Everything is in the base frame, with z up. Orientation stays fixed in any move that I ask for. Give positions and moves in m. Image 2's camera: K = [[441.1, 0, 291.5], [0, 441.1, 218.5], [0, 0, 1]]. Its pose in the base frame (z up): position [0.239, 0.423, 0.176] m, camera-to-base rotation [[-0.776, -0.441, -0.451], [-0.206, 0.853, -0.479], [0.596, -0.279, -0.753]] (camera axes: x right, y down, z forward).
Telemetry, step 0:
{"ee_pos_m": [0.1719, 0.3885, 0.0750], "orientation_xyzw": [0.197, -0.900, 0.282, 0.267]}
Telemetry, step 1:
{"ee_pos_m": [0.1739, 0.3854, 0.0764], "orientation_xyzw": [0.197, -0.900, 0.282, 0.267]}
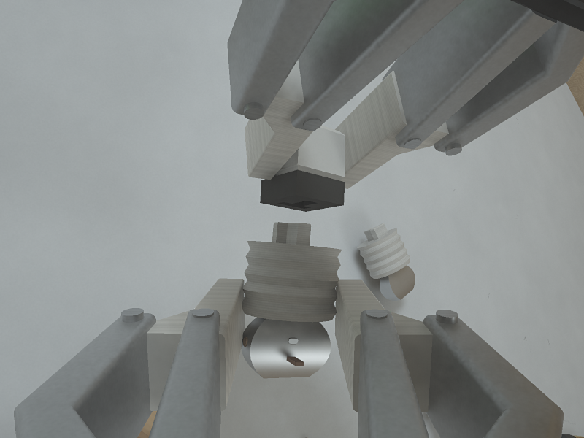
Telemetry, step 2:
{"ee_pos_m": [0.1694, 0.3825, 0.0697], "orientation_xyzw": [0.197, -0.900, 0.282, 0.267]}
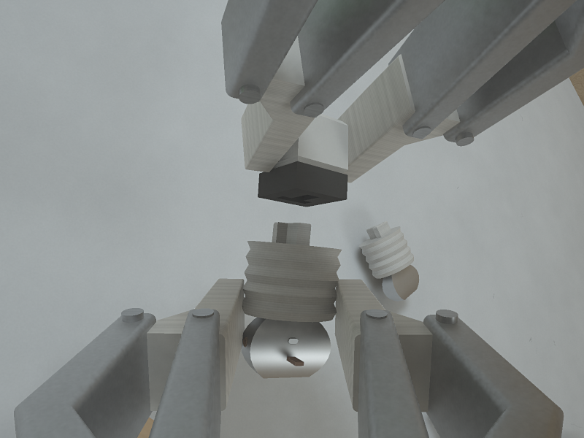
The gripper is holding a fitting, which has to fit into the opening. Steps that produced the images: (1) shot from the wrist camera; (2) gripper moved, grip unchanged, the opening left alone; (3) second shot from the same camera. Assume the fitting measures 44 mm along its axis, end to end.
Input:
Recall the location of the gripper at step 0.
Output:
[0.1719, 0.3885, 0.0750]

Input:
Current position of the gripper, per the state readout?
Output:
[0.1694, 0.3825, 0.0697]

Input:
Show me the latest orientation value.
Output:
[0.197, -0.900, 0.282, 0.267]
